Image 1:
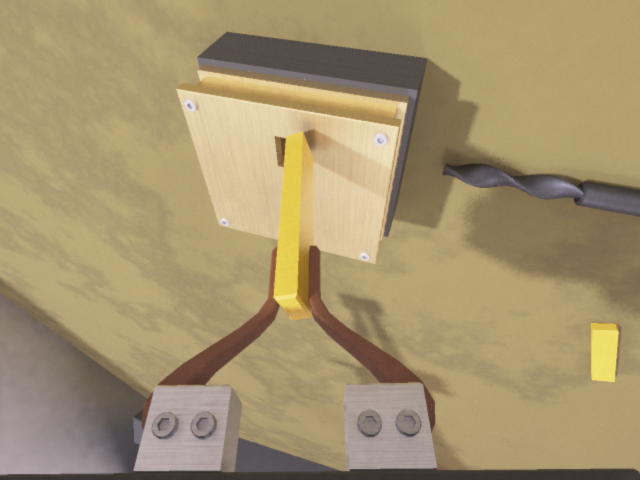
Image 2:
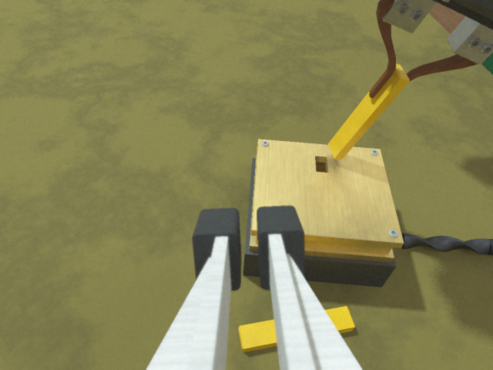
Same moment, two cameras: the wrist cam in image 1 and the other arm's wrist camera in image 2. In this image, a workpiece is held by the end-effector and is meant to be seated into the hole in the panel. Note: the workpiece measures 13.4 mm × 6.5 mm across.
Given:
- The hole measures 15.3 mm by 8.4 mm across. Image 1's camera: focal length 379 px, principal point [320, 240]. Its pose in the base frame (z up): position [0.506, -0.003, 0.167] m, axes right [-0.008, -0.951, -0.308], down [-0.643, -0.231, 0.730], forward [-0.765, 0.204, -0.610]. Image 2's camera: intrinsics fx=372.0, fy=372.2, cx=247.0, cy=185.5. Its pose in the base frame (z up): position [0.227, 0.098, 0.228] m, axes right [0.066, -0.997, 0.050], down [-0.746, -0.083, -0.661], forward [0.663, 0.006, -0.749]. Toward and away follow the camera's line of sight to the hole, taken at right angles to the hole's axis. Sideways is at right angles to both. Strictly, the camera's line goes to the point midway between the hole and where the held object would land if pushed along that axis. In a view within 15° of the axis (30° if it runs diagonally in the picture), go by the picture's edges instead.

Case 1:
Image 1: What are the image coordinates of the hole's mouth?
[285, 153]
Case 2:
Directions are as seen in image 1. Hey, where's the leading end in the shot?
[300, 146]
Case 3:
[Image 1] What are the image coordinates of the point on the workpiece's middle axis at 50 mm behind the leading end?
[296, 250]
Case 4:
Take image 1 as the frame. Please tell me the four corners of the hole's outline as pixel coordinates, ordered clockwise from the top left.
[274, 135], [293, 139], [296, 169], [277, 166]
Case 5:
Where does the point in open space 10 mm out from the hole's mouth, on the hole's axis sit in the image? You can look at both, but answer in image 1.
[276, 168]
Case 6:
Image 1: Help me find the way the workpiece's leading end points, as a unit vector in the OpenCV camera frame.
[-0.01, -0.79, 0.62]
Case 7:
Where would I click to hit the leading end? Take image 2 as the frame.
[334, 152]
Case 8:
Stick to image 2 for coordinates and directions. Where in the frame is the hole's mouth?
[321, 164]
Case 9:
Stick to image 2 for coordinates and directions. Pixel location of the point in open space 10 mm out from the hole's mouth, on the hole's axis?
[324, 153]
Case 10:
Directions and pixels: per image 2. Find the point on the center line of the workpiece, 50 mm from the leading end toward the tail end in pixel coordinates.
[379, 97]
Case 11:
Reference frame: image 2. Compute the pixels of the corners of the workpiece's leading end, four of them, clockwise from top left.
[328, 145], [334, 146], [339, 159], [334, 158]
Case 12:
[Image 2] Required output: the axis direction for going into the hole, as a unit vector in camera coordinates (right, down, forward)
[-0.05, 0.66, 0.75]
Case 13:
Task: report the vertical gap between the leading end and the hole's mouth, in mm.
4 mm
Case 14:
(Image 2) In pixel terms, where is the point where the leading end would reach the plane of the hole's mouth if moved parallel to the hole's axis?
[332, 156]
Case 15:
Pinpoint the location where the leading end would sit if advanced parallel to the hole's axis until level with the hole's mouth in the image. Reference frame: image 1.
[304, 140]
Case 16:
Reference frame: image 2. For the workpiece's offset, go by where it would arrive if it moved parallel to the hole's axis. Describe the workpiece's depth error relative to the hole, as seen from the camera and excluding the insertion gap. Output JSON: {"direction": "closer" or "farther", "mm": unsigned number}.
{"direction": "farther", "mm": 10}
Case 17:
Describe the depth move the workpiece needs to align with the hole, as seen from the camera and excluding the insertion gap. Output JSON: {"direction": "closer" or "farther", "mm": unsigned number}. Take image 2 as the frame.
{"direction": "closer", "mm": 10}
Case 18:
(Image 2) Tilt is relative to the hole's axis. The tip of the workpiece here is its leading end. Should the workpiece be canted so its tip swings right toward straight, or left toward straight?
Right
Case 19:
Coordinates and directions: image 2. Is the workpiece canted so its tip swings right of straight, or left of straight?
Left
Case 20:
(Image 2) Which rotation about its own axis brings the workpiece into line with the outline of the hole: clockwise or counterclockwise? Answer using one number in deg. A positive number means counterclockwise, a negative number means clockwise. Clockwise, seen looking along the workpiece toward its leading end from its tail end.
-16
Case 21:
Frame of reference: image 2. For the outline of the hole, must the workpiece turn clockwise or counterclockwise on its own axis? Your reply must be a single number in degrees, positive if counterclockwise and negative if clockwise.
-16
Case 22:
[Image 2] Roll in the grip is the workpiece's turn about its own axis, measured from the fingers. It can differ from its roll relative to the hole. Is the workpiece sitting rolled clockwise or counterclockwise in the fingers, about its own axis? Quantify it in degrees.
Counterclockwise, 16°
